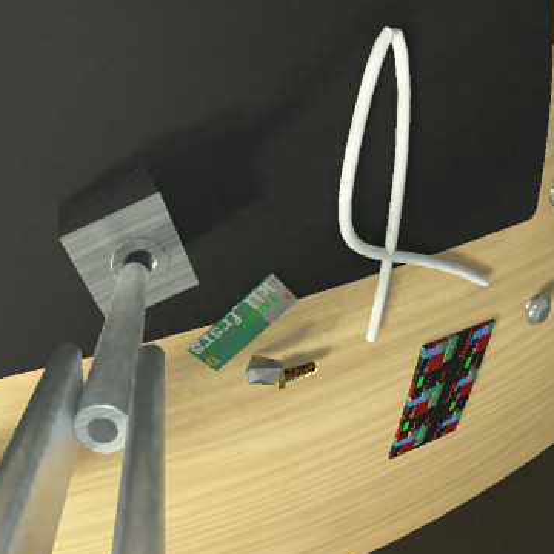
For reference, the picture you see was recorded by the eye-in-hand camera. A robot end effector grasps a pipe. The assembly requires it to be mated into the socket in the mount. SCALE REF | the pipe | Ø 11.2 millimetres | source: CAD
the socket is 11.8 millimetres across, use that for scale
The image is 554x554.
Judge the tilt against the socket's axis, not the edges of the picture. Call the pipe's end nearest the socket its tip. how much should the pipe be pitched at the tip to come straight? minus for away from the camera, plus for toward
+17°

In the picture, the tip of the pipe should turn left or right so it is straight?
left

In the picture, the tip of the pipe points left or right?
right

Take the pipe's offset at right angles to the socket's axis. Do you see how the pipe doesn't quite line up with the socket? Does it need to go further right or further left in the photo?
It needs to go further right.

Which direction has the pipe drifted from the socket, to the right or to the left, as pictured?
It has drifted to the left.

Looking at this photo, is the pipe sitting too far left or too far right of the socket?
It's sitting too far left.
